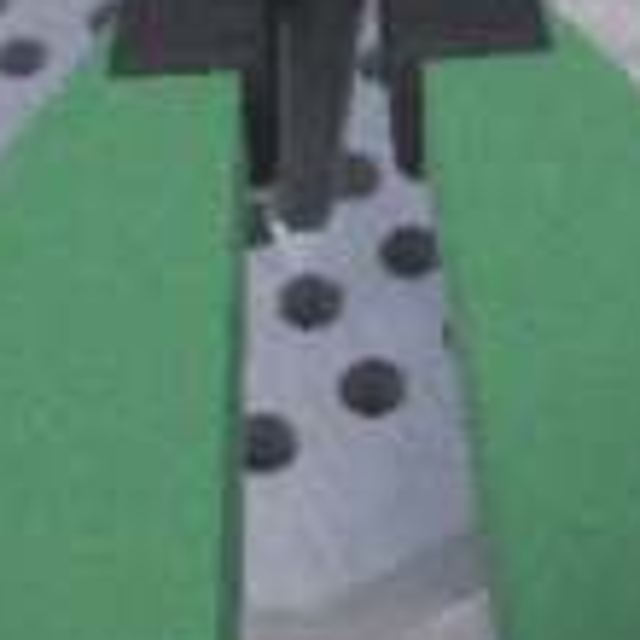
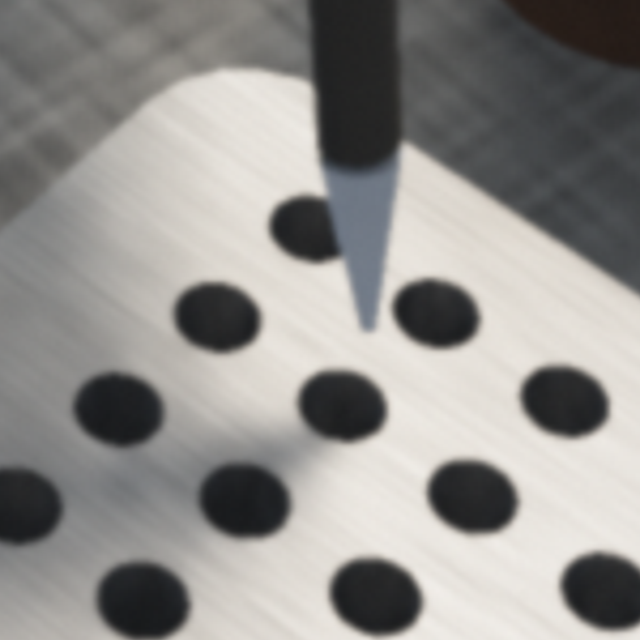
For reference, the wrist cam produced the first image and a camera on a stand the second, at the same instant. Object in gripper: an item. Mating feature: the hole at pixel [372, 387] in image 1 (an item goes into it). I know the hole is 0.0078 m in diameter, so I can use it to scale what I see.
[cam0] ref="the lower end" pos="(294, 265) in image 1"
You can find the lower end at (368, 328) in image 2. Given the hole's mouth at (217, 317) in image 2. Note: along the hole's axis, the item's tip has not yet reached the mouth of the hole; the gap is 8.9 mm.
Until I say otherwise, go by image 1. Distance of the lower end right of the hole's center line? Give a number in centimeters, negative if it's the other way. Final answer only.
-0.74
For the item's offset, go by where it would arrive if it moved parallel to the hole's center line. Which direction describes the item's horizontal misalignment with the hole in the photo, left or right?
Left
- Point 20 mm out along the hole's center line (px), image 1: (367, 282)
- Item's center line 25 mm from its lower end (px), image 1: (303, 176)
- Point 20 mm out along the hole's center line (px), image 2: (250, 169)
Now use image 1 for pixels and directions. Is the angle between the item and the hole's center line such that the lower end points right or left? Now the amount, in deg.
5° left
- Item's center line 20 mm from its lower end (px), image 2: (359, 133)
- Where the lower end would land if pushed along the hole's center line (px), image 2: (350, 390)
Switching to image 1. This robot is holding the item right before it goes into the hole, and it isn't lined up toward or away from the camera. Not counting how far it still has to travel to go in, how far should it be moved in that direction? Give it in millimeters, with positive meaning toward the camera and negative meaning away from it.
+10.9 mm
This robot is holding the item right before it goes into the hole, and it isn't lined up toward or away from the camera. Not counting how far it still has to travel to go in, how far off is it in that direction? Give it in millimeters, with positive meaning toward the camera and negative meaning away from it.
-10.9 mm
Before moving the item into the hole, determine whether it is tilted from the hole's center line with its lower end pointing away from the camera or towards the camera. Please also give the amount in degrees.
17° away
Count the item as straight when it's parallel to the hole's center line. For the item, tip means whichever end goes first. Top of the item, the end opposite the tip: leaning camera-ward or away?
Camera-ward
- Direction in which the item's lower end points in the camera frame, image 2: [0.15, 0.76, 0.64]
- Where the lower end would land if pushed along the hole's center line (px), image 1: (299, 311)
